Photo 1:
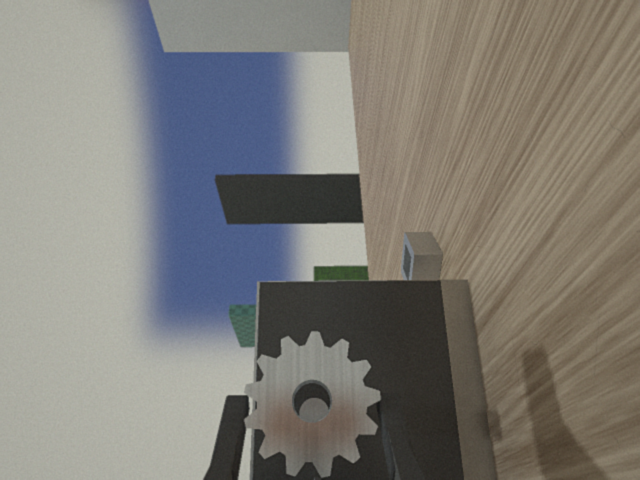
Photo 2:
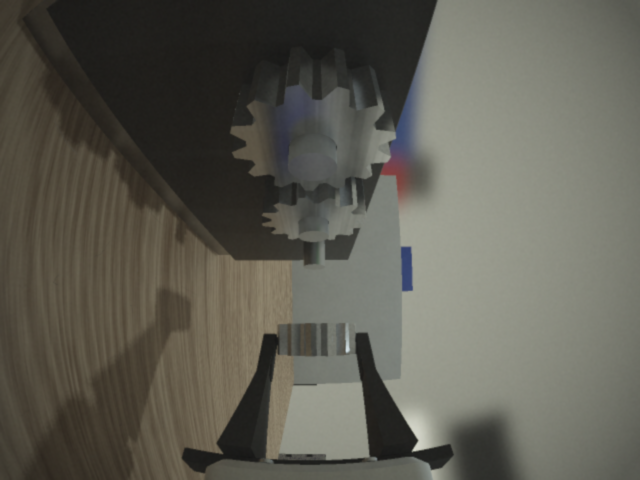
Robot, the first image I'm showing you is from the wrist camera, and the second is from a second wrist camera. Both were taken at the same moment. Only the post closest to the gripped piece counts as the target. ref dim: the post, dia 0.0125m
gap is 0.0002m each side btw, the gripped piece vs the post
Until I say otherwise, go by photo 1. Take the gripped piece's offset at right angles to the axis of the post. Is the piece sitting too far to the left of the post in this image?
Yes
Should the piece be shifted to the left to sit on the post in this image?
No
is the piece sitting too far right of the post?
no
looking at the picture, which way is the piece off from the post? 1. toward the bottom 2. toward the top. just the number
2
